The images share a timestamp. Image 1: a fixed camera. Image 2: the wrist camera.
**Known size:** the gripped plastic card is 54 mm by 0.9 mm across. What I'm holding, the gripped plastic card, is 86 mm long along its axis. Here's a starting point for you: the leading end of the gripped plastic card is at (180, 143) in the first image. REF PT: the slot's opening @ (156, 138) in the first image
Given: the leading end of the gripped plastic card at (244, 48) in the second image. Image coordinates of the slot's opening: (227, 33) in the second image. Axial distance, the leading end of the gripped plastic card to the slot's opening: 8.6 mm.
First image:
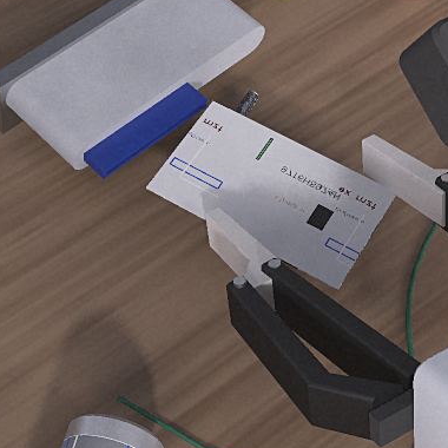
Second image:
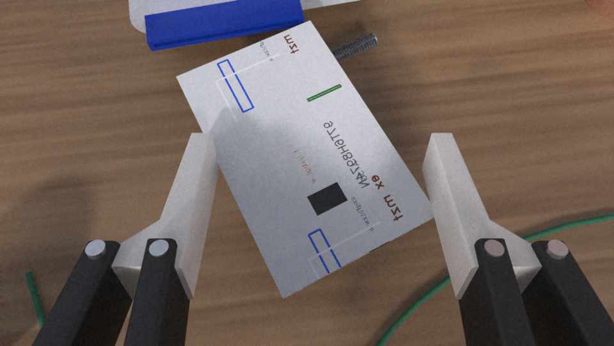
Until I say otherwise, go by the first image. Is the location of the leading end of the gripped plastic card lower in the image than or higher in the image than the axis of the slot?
Higher
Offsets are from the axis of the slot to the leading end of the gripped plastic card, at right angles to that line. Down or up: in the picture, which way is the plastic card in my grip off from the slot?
up
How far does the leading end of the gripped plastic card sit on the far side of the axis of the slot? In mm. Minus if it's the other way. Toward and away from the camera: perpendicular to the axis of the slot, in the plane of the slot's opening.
2
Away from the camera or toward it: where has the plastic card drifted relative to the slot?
Away from it
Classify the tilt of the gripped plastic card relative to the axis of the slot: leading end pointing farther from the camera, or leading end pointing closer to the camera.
Closer
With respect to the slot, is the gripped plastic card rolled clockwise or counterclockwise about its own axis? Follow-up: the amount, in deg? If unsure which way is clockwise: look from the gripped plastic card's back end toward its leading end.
0 degrees
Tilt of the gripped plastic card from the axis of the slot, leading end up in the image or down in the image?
Down
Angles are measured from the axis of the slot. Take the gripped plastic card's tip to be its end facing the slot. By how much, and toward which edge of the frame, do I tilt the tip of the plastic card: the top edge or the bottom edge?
14° toward the top edge
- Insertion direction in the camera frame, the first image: [-0.67, -0.62, 0.41]
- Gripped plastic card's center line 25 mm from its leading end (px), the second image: (274, 100)
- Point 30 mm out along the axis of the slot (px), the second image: (239, 101)
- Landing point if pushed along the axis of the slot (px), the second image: (241, 29)
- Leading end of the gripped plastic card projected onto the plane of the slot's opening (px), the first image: (165, 130)
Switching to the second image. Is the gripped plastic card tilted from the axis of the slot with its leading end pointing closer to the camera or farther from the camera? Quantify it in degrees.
1 degree farther
